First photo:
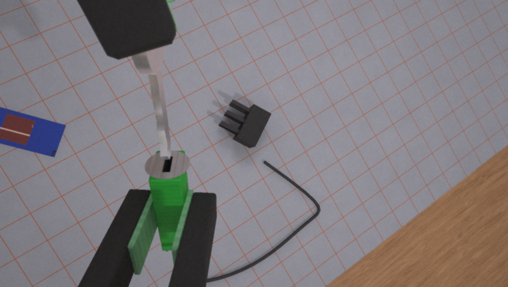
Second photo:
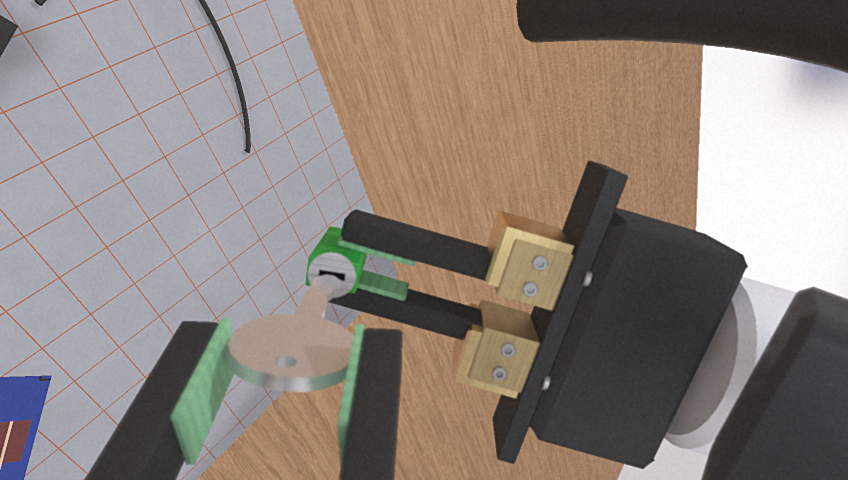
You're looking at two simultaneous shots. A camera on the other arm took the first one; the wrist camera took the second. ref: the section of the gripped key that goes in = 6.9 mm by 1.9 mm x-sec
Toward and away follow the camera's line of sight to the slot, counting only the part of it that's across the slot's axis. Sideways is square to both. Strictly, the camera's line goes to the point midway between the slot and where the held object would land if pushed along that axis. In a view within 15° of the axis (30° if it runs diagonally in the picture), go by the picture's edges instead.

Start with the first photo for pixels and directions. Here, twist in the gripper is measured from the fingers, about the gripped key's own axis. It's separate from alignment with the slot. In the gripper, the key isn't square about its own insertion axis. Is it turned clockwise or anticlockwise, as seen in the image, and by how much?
clockwise, 7°
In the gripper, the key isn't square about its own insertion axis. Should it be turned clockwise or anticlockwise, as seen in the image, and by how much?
anticlockwise, 7°
